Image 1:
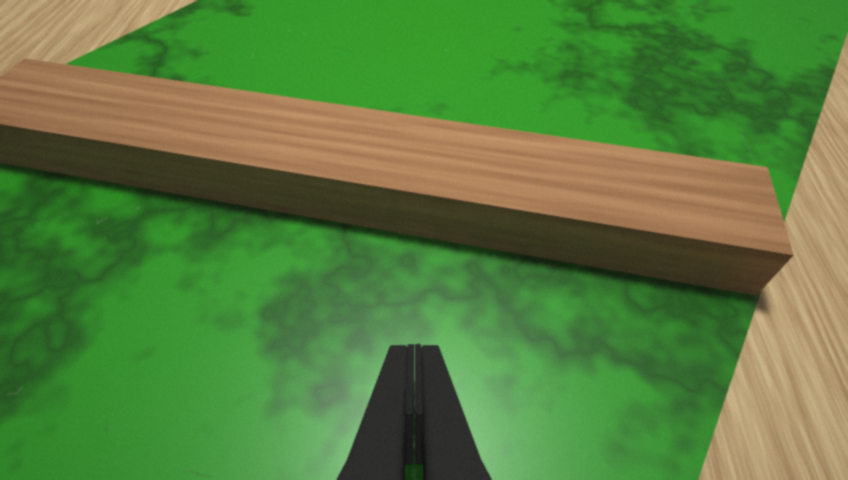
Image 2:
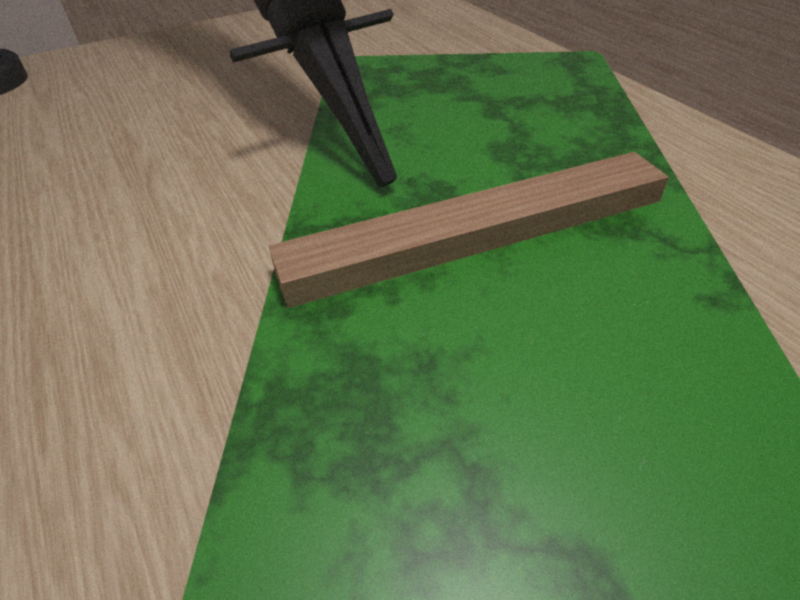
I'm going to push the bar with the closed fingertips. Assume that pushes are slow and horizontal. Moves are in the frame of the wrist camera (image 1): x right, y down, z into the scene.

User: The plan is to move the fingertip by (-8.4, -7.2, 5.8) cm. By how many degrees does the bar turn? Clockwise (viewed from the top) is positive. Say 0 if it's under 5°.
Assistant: 9

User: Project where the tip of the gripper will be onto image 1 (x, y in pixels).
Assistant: (193, 134)
